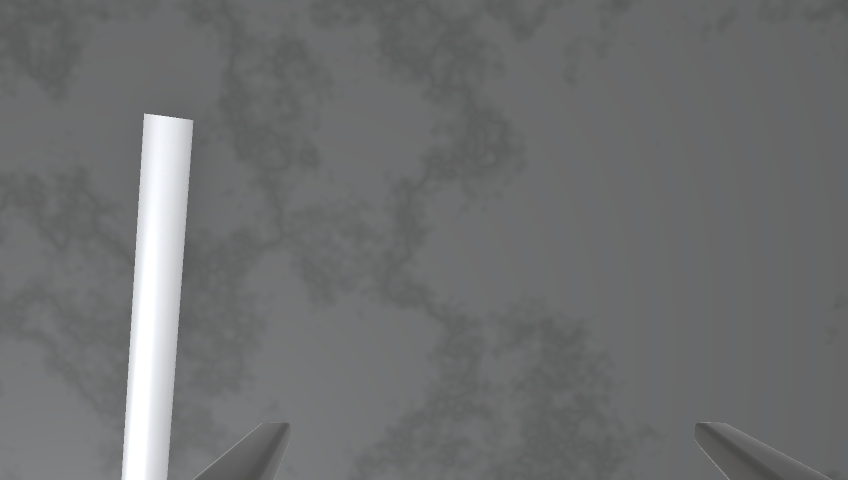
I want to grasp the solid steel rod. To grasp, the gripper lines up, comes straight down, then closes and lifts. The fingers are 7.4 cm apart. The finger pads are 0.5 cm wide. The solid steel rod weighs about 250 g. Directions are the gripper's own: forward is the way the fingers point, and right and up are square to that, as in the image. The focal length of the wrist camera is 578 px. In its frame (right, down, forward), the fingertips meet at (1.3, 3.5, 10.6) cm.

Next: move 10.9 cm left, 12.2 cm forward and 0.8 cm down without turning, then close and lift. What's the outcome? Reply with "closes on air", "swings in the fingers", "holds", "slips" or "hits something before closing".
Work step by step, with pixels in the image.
Open fingertips: (79, 303) and (269, 304)
Their height above the table: 0.7 cm
Way in: clear.
The fingers overlap it by 1.0 cm from their tips.
Width at the pads: 1.6 cm
Once gripped, the pads press on it about 5° from head-on.
Weight: about 250 g
Center of mass: (156, 306), 0.1 cm horizontally from the middle of where it's gripped
The pads can hold that.
Answer: holds
